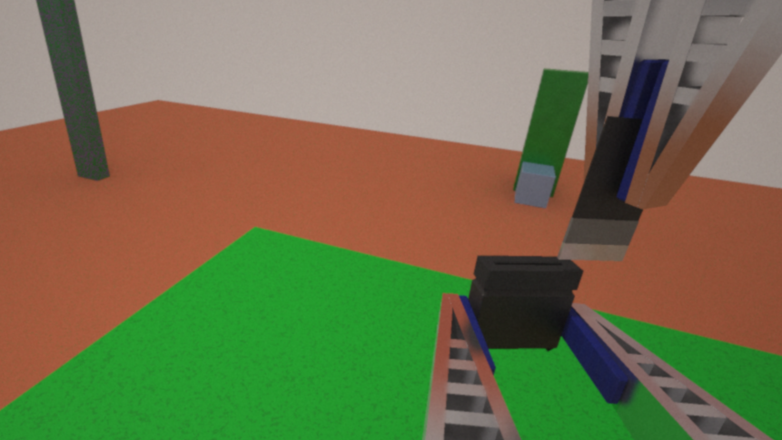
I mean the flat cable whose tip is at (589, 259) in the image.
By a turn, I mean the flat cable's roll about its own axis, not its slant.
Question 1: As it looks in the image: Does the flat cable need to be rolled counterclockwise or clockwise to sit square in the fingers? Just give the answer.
Counterclockwise
